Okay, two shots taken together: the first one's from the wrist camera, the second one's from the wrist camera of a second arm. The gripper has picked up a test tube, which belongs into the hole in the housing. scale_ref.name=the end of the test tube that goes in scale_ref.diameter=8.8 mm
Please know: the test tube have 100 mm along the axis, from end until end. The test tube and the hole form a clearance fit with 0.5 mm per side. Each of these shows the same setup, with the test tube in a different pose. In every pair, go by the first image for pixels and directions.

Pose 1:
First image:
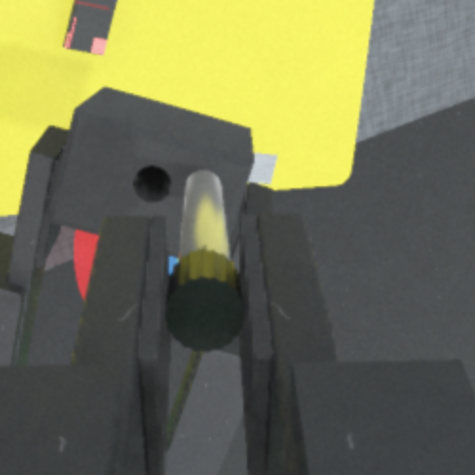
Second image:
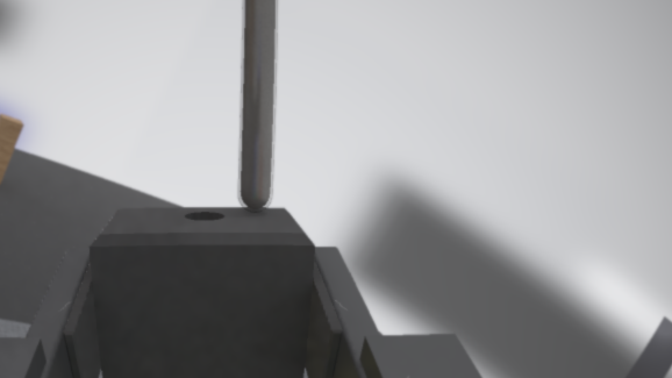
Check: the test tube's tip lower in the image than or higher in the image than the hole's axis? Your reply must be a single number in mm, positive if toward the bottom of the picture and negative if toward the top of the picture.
-0.1
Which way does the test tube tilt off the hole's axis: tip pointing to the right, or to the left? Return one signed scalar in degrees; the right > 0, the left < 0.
-2.3
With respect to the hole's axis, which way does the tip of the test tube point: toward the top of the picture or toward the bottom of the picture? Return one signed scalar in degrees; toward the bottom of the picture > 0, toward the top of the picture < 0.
3.4
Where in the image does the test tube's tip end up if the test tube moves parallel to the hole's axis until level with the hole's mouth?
(203,184)
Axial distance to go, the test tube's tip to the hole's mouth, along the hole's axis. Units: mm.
0.2 mm

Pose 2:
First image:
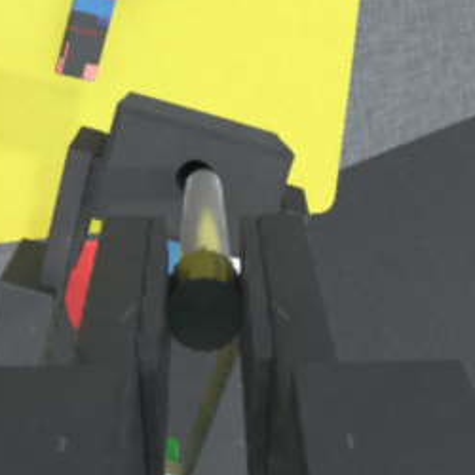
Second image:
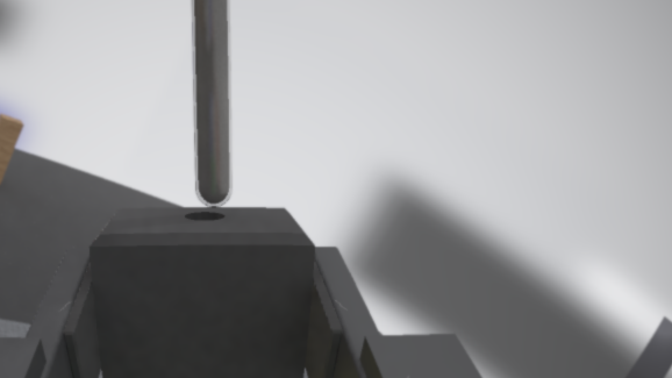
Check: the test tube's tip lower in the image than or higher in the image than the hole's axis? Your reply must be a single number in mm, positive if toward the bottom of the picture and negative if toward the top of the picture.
1.1
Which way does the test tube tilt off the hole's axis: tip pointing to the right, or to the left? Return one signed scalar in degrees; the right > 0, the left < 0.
1.0
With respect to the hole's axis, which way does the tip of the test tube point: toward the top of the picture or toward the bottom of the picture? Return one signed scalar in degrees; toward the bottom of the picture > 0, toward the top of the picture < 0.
0.0
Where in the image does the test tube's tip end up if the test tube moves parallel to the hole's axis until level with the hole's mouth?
(203,182)
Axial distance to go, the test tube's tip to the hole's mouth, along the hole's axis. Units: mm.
2.4 mm

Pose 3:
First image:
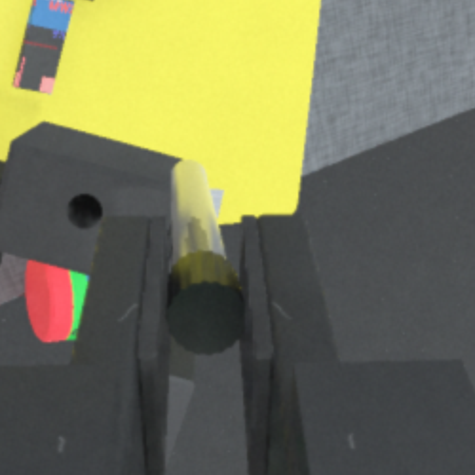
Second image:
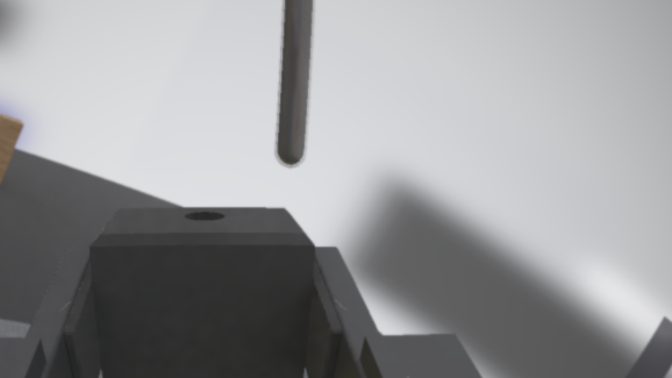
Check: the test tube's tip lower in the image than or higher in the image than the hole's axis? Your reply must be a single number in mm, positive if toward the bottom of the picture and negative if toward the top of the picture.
-11.7
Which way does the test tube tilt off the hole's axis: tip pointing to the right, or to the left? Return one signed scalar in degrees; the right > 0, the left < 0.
-1.7
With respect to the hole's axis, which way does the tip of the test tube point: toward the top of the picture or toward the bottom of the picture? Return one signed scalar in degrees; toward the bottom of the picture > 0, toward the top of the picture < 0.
-1.4
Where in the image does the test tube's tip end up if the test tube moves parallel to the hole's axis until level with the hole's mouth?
(188,167)
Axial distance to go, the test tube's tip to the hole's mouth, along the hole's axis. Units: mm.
9.9 mm

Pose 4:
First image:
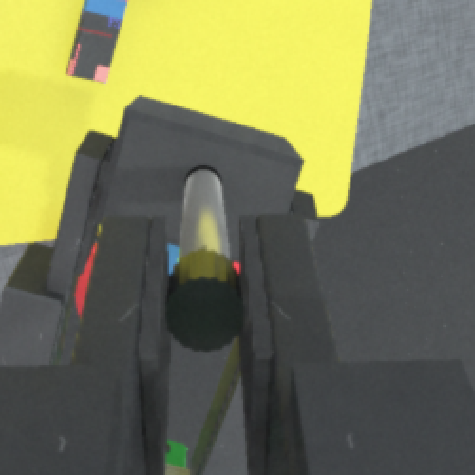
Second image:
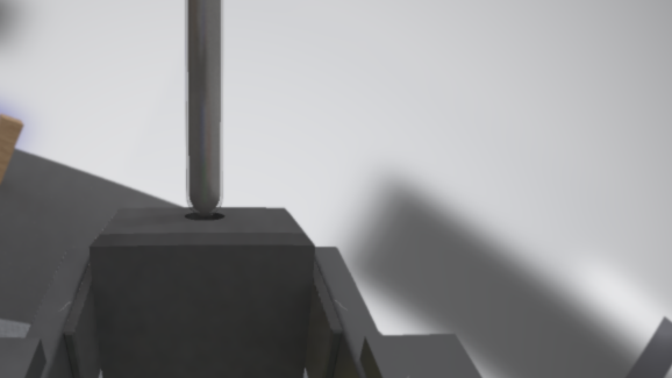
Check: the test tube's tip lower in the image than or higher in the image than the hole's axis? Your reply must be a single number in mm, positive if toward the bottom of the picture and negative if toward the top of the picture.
0.0
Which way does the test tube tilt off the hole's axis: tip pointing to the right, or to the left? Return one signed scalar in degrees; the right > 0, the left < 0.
0.0
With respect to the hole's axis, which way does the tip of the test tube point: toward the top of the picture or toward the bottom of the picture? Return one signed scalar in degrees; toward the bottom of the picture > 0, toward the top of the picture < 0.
0.0
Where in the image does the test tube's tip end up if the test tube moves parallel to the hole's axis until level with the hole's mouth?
(203,184)
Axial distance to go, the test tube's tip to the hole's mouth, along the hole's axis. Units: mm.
0.1 mm

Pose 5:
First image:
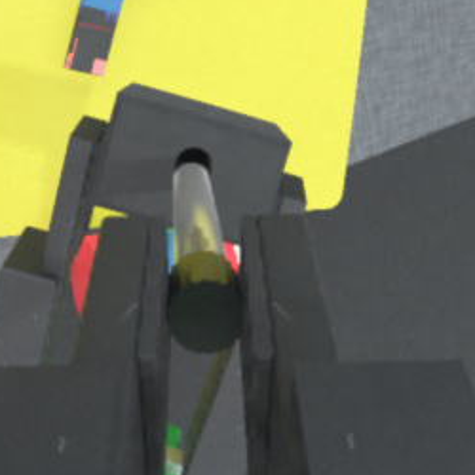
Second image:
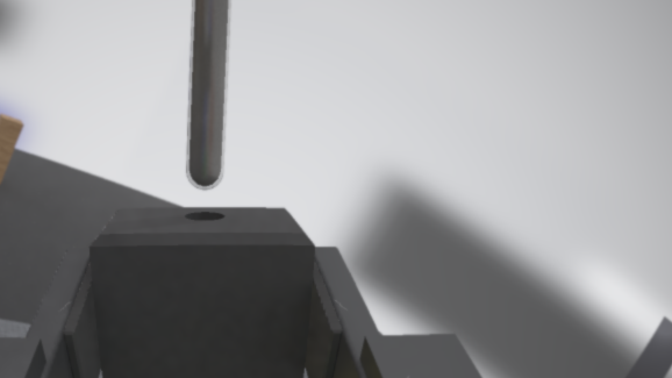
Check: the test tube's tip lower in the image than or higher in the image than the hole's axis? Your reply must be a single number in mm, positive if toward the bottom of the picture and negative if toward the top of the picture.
1.9
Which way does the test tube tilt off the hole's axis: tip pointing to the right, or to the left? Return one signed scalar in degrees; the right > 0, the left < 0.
-1.9
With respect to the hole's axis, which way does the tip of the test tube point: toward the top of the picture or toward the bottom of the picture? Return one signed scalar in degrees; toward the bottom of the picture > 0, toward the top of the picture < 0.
-1.3
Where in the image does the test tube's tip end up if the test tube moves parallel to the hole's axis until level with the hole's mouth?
(191,172)
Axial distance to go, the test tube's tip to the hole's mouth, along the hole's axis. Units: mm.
6.9 mm

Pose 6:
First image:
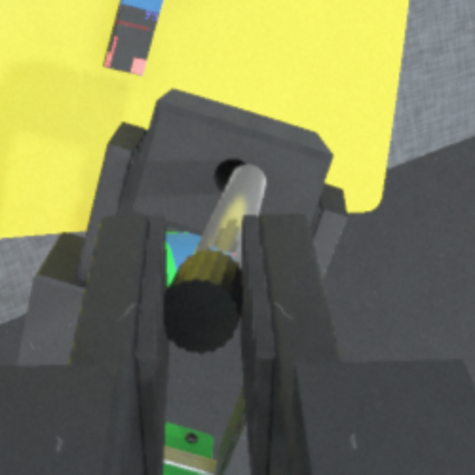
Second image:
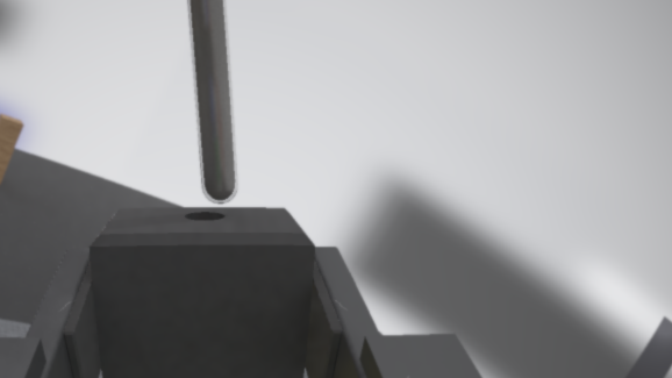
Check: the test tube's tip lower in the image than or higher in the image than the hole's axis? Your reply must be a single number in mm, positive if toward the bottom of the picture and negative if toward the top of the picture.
-0.1
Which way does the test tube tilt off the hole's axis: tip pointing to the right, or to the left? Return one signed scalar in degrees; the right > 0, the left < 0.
4.4
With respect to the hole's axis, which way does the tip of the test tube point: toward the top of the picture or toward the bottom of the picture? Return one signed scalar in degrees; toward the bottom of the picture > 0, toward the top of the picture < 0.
-0.7
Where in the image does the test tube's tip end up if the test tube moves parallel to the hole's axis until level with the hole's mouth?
(249,176)
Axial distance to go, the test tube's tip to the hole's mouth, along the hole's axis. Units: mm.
2.9 mm
